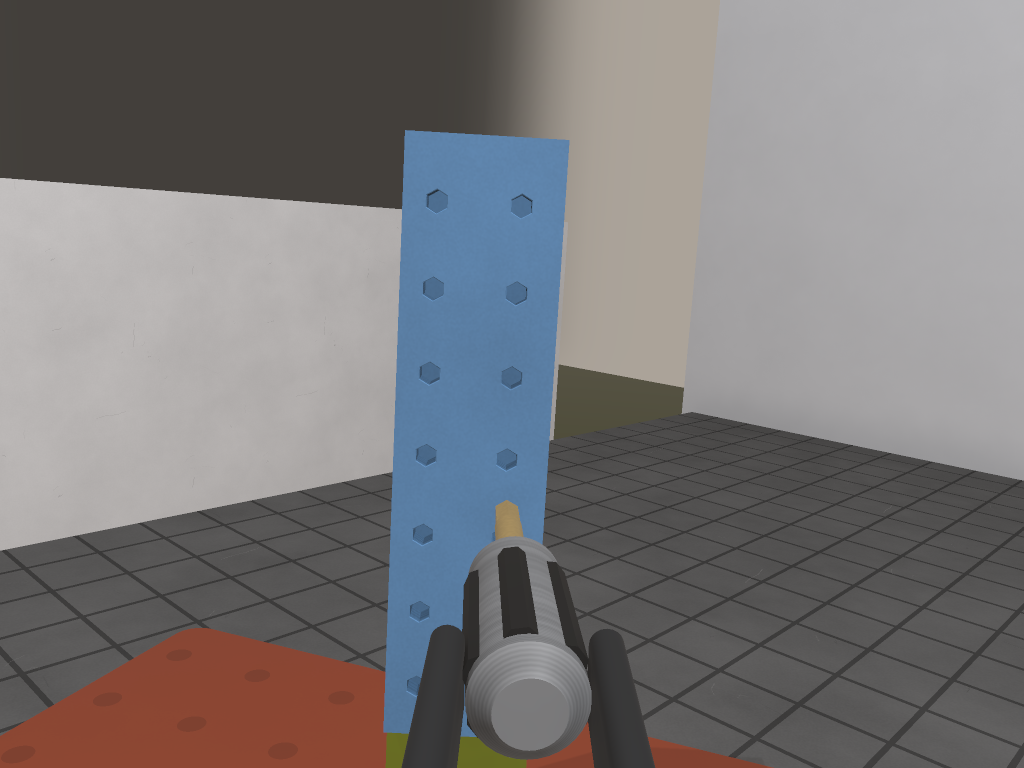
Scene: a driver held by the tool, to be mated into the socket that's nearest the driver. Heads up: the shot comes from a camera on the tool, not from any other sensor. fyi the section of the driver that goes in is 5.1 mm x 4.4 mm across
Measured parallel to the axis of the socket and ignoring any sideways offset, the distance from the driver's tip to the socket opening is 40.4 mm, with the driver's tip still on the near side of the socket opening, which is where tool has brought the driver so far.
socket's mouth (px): (506,460)
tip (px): (506,511)
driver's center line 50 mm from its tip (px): (518,617)
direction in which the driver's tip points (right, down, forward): [-0.04, -0.16, 0.99]
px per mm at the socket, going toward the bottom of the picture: 4.0
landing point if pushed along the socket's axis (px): (506,460)
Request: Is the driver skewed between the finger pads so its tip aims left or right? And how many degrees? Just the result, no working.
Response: left, 3°
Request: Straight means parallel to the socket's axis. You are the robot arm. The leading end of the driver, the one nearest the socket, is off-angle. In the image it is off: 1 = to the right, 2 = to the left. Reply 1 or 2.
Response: 2
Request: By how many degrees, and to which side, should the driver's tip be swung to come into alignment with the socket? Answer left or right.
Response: 2 degrees, right
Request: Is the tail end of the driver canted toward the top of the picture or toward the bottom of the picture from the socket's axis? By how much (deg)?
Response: up, 1°
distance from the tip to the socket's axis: 0.0 mm
